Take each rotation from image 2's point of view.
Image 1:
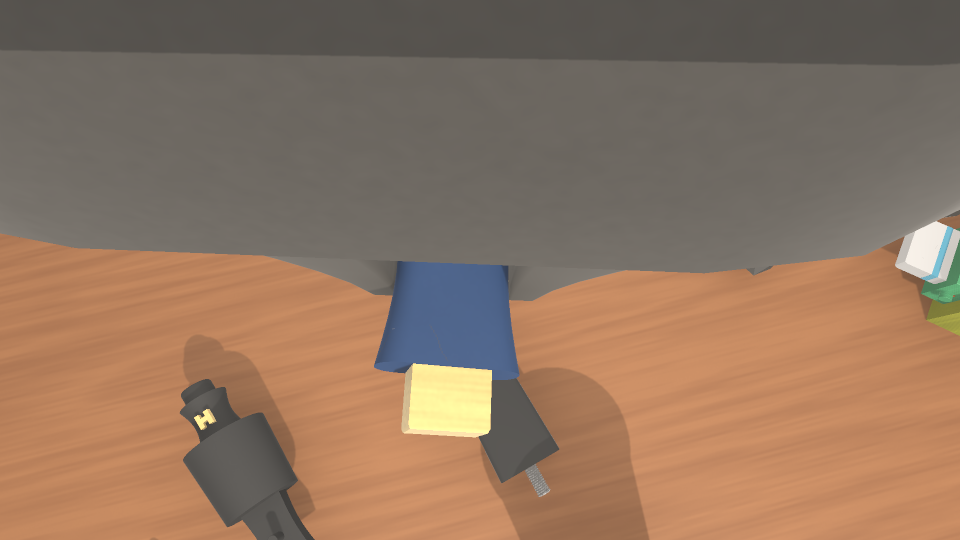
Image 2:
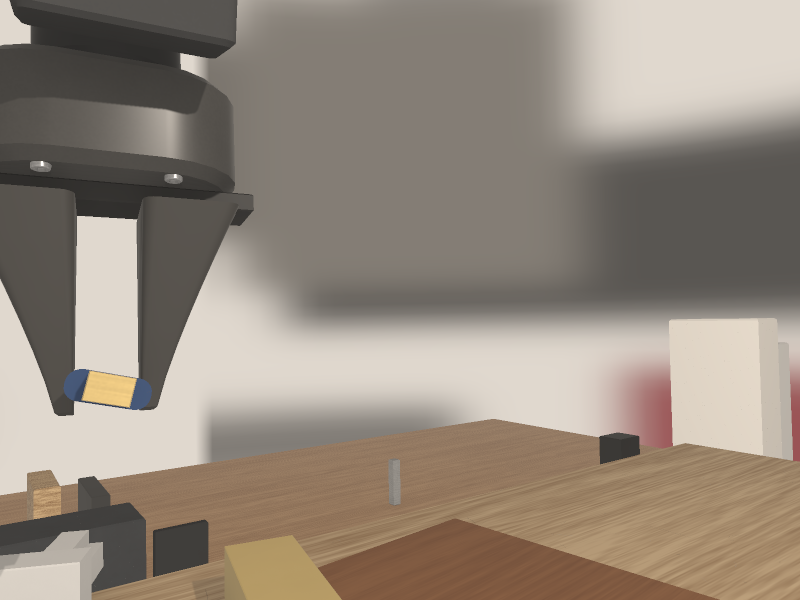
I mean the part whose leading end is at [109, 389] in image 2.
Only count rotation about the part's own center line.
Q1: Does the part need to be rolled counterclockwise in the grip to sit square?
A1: Yes
